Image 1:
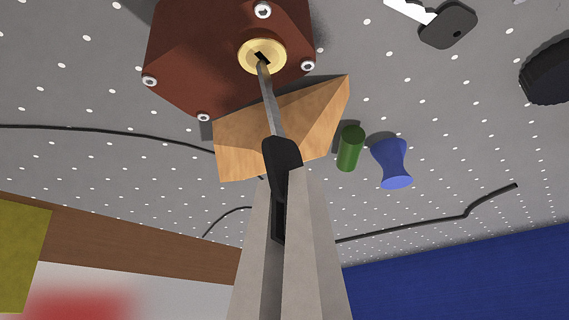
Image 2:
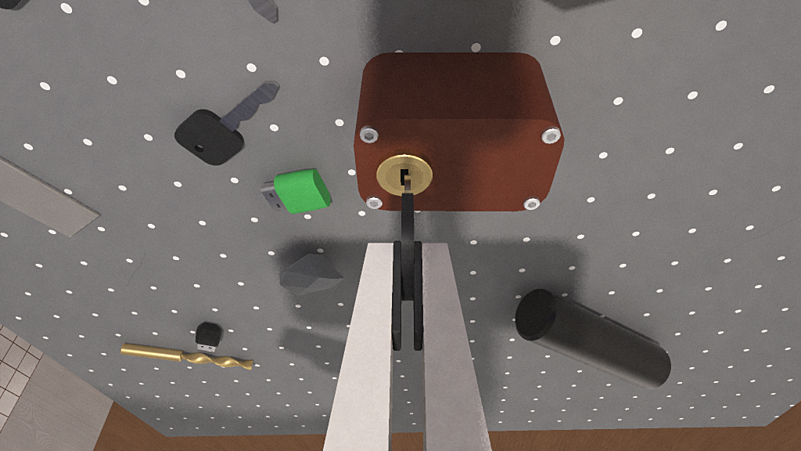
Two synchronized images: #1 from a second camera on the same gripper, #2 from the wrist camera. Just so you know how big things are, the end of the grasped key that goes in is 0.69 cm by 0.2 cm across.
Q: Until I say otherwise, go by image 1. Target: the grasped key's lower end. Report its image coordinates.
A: (261, 61)

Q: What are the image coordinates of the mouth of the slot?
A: (262, 58)

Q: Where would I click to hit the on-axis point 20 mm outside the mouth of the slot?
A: (264, 99)

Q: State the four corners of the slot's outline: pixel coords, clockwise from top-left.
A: (253, 53), (259, 50), (271, 62), (265, 65)

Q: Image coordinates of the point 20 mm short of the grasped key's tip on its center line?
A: (272, 109)

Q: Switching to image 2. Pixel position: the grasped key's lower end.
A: (407, 177)

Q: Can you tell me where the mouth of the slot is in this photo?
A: (404, 177)

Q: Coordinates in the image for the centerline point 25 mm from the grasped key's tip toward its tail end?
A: (407, 212)

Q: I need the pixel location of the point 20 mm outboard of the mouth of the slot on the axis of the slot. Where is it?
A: (403, 221)

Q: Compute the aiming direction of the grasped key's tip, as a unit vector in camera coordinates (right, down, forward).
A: [0.01, -0.50, 0.87]

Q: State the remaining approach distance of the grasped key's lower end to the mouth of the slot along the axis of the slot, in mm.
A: 0.5 mm

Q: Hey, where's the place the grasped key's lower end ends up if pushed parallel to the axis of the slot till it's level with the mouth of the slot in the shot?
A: (407, 176)

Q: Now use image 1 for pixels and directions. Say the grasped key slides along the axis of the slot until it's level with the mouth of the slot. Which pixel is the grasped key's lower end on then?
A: (261, 60)

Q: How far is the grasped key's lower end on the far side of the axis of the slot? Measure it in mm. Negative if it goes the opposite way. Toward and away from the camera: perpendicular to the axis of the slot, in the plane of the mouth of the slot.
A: 0.9

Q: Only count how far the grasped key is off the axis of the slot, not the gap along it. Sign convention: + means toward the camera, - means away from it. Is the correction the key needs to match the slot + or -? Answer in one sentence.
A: The correction is +.

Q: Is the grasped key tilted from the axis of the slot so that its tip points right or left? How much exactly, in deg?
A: 10 degrees left

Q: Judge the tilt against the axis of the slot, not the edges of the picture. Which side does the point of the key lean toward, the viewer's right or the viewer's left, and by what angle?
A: The viewer's left, 10°

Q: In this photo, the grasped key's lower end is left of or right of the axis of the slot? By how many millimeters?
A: 0.6 mm left

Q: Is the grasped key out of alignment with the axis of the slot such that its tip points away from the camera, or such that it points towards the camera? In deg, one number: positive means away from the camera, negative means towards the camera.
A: -16
